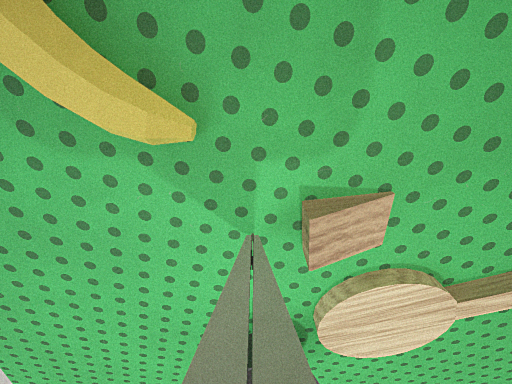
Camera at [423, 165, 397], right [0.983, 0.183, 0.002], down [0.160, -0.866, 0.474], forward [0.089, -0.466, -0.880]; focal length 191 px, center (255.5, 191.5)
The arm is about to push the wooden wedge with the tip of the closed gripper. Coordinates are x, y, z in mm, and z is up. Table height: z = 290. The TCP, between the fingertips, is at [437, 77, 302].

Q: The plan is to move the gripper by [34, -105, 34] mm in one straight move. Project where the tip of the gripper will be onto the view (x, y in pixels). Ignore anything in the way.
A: [270, 380]

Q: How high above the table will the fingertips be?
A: 46 mm

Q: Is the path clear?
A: Yes

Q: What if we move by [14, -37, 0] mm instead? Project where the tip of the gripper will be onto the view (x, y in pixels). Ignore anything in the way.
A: [261, 281]

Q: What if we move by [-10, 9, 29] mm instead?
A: [235, 268]

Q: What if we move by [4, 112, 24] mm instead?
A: [336, 7]

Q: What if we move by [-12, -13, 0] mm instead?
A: [231, 254]

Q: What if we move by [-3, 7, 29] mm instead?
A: [248, 272]
